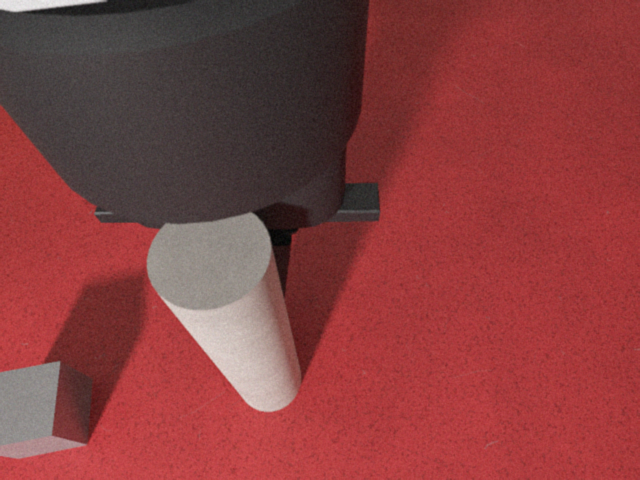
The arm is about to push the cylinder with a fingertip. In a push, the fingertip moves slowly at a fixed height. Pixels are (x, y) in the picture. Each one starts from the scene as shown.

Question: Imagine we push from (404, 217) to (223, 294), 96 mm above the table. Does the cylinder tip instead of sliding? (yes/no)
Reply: yes

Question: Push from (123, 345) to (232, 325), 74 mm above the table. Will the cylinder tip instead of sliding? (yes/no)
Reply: yes
